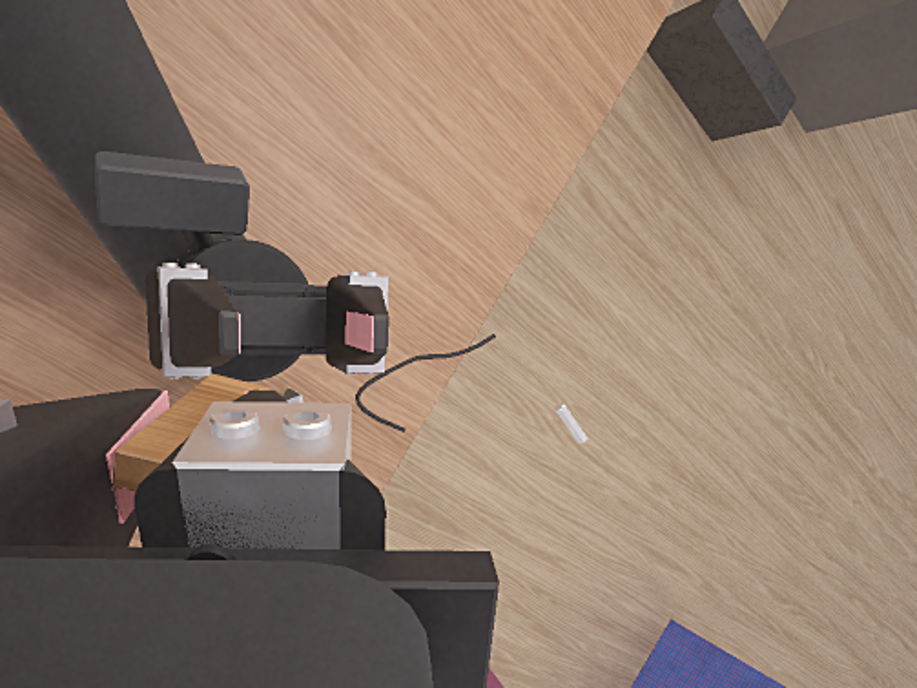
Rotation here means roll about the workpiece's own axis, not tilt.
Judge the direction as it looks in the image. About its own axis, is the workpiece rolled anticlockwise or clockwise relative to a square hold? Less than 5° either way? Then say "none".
clockwise
